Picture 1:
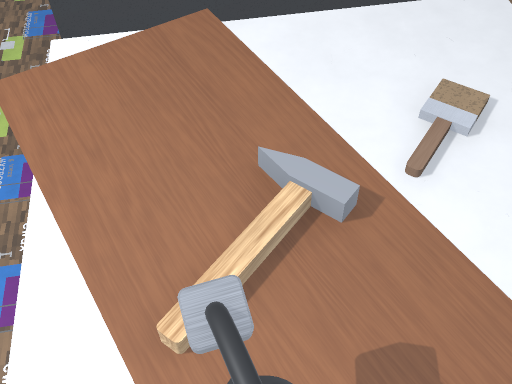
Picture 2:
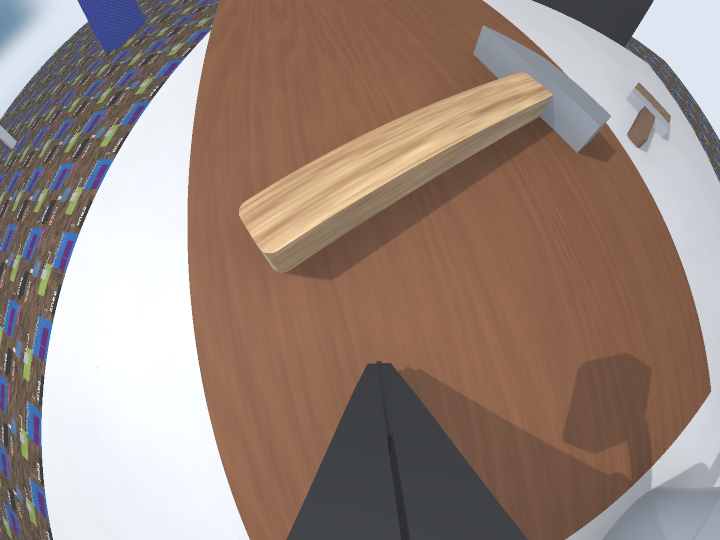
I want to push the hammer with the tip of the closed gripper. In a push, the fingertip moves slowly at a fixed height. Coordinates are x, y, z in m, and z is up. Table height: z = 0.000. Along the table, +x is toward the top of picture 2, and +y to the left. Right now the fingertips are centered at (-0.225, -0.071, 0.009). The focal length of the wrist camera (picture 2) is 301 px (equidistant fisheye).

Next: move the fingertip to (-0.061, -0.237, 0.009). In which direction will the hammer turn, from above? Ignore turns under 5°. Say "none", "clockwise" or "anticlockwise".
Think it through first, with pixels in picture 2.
The push goes from (377, 378) to (586, 120).
In picture 2, it goes mostly up.
The center of mass is at (539, 93). Projected to the push's height, it's at (536, 98).
The push's line passes right of the center of mass.
Pushing up, right of the center of mass, turns it counterclockwise.
Answer: anticlockwise

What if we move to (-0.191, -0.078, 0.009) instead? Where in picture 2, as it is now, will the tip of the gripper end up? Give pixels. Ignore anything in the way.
(395, 290)

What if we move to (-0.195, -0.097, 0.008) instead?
(442, 300)

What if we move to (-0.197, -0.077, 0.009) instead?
(392, 304)

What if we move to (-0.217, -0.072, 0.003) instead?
(379, 357)

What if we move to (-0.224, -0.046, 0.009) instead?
(309, 375)
